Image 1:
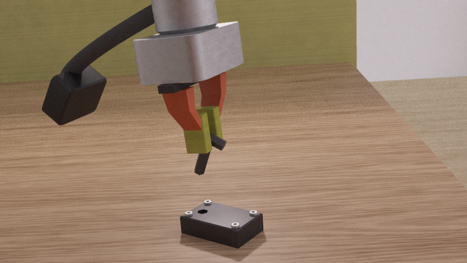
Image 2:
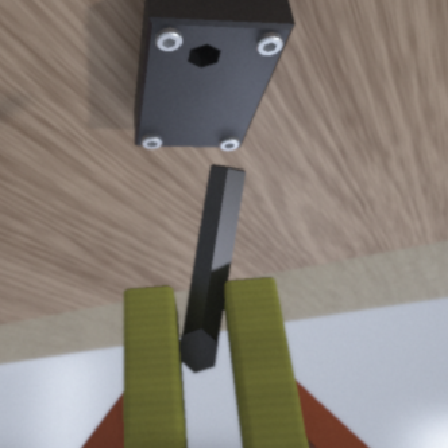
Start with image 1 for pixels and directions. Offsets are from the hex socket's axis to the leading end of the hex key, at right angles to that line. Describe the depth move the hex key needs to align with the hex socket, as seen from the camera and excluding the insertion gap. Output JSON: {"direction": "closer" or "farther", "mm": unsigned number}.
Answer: {"direction": "closer", "mm": 2.7}
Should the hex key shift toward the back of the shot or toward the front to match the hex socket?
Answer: Toward the front
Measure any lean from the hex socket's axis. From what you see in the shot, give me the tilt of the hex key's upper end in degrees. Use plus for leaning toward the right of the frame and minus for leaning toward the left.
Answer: 14.8°
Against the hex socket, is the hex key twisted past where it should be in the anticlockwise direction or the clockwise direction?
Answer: anticlockwise
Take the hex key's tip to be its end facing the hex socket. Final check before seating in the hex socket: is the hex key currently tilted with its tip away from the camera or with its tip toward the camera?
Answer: It is tilted with its tip 26.4° away from the camera.
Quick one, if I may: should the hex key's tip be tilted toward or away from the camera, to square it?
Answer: Toward
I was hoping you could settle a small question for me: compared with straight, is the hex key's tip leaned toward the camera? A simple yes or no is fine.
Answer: No
